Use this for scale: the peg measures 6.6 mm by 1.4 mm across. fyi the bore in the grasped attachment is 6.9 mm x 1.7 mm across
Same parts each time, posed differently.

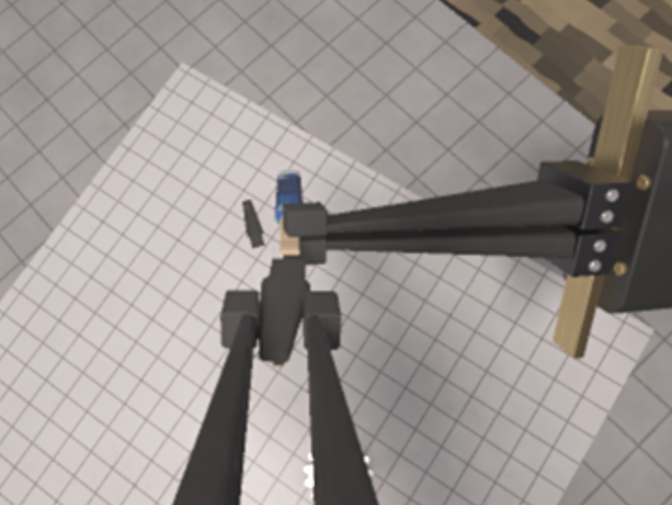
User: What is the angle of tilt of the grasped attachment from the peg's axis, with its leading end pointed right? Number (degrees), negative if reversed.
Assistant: 5.5

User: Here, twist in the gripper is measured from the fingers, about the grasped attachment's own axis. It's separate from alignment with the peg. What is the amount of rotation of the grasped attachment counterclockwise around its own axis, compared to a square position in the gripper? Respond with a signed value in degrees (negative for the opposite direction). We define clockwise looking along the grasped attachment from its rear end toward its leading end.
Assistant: 0.3

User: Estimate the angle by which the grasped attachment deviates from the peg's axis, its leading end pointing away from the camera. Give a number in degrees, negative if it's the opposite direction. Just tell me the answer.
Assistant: -10.4

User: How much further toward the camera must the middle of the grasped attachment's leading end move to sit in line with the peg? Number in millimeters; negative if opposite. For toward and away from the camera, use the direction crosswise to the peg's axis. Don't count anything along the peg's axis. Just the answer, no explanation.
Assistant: 0.0

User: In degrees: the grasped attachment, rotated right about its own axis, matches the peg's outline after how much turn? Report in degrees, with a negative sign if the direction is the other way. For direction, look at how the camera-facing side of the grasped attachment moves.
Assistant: -1.5
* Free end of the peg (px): [289, 252]

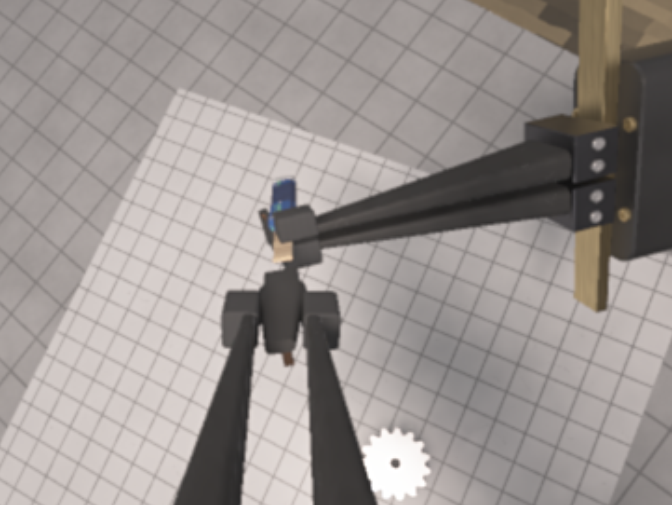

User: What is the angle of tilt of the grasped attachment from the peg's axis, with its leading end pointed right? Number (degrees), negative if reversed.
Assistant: 0.2

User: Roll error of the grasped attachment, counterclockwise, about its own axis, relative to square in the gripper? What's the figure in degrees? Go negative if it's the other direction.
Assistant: 12.2

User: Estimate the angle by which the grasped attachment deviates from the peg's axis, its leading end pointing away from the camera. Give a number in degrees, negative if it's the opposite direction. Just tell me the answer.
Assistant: -0.3

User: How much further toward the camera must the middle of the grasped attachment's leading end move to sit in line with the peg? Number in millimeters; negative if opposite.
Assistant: -0.1

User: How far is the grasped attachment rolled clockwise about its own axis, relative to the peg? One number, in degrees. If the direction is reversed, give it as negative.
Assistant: 0.0
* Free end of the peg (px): [282, 259]

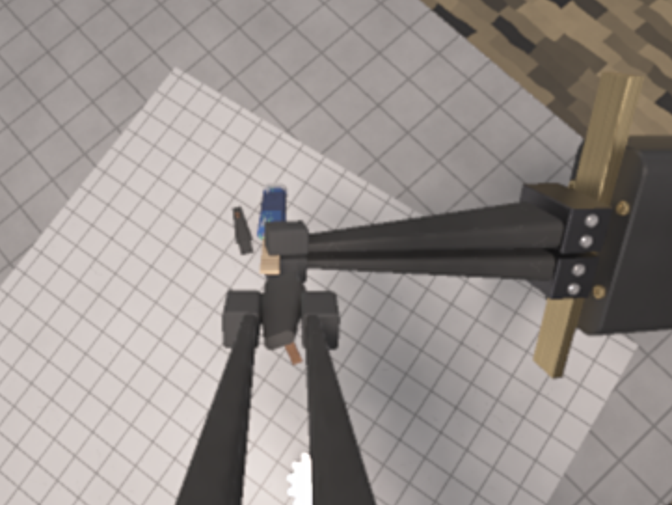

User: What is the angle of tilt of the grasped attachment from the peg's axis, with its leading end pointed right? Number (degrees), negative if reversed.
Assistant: 1.2

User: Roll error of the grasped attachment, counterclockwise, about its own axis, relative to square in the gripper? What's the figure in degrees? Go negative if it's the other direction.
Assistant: 23.5

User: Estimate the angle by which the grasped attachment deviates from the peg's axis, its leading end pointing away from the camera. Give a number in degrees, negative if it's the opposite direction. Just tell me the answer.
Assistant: 5.4

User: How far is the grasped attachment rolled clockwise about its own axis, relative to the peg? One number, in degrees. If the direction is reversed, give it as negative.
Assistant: -23.5
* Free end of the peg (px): [269, 272]

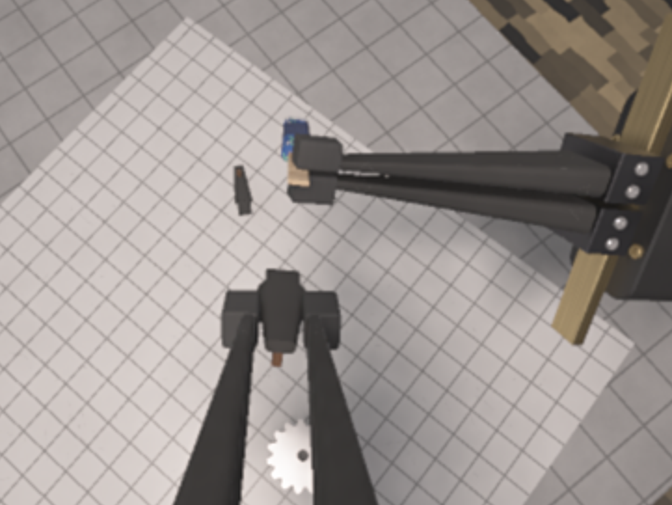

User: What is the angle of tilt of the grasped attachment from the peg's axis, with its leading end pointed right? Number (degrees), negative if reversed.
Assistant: -0.3

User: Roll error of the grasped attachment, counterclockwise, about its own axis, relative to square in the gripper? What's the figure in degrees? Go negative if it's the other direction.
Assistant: -5.3

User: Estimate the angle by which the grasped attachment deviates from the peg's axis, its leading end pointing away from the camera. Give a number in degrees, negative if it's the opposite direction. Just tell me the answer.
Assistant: 0.1

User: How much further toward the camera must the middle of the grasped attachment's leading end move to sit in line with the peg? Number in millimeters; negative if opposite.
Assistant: 30.1

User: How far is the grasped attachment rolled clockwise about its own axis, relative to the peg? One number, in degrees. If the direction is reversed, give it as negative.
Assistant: -0.6
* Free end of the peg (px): [298, 182]

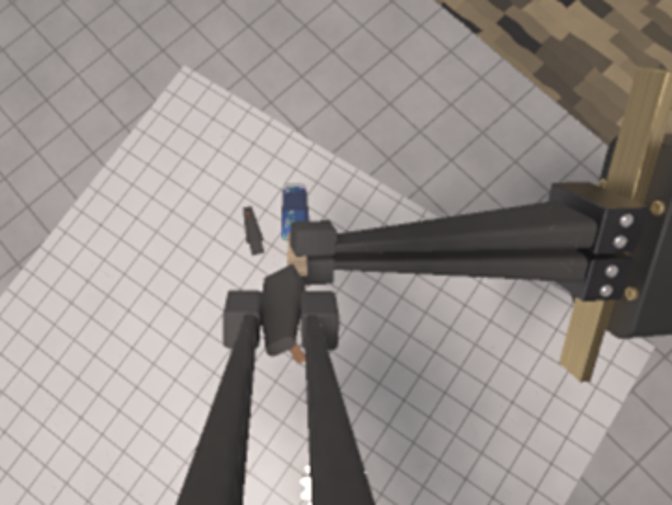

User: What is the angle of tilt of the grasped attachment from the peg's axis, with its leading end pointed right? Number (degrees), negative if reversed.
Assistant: 0.0

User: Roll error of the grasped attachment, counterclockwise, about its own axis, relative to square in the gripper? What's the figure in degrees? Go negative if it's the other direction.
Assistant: 29.4

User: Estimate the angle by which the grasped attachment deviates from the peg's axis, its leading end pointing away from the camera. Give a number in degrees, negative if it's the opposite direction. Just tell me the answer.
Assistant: 0.0

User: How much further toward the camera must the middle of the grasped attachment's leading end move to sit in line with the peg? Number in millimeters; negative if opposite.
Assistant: -0.2

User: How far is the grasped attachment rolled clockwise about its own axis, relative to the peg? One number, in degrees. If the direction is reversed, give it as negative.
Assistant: -29.4
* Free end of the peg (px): [297, 273]

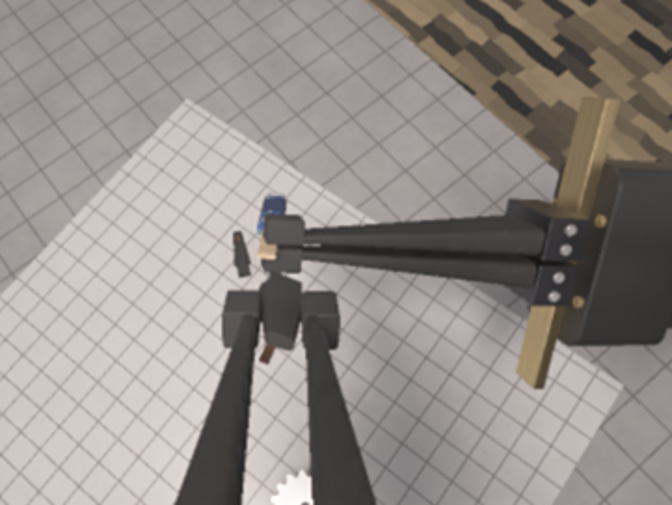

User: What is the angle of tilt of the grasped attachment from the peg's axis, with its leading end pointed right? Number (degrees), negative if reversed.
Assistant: 0.0

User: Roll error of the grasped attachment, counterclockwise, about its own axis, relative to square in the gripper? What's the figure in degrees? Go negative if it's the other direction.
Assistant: -21.6

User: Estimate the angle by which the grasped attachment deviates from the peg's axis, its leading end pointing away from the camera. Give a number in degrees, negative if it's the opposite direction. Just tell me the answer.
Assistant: 0.0

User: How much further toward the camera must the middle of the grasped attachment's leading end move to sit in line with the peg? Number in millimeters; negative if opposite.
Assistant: 1.3

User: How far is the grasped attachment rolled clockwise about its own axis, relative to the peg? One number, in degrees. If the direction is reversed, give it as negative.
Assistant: 18.5
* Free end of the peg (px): [265, 256]

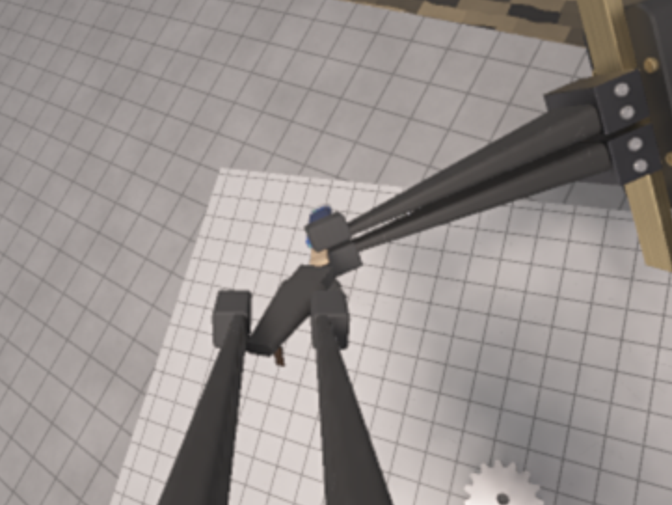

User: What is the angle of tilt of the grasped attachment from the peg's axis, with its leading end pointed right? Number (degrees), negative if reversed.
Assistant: 20.2

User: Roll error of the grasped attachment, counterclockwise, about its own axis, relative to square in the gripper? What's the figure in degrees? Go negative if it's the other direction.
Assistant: 9.5

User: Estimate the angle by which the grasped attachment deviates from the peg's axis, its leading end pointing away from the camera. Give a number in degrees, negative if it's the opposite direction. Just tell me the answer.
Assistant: -14.7

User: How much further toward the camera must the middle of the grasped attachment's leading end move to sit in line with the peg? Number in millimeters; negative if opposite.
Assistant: -1.7

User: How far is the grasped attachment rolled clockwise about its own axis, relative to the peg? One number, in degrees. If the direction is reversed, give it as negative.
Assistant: 18.3
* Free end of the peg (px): [318, 264]

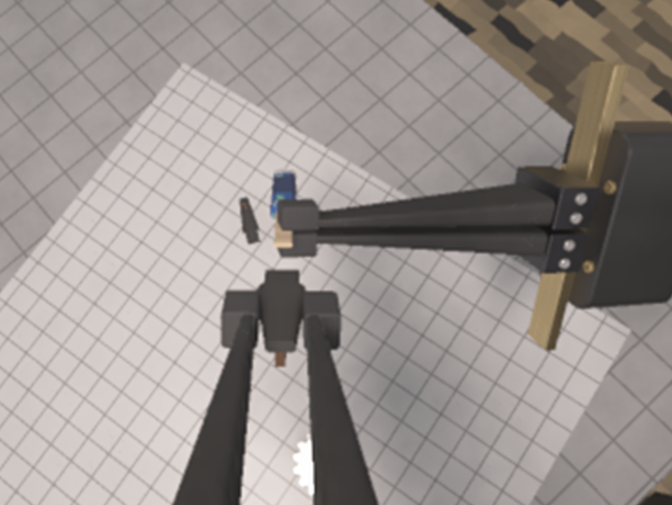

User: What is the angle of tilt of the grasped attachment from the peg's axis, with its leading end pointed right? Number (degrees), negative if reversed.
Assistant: 0.0

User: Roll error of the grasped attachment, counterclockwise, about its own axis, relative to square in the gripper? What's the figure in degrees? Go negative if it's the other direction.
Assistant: 0.0

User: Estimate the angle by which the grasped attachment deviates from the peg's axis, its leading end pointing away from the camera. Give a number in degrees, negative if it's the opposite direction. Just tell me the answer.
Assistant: 0.0

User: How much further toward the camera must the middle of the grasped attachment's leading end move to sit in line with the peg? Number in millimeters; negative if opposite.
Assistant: 0.0

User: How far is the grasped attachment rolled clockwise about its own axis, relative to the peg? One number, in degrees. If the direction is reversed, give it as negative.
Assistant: 0.0
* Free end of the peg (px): [282, 244]
